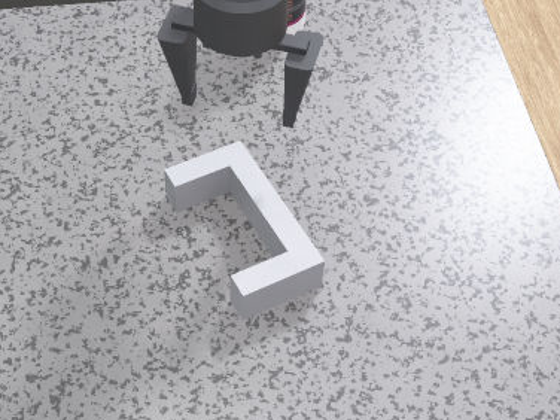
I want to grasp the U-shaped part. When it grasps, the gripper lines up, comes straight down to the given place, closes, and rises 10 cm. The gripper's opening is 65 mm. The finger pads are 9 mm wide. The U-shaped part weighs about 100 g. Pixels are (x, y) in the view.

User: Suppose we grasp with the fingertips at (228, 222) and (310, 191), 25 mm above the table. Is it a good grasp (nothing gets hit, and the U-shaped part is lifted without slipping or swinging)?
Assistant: Yes.
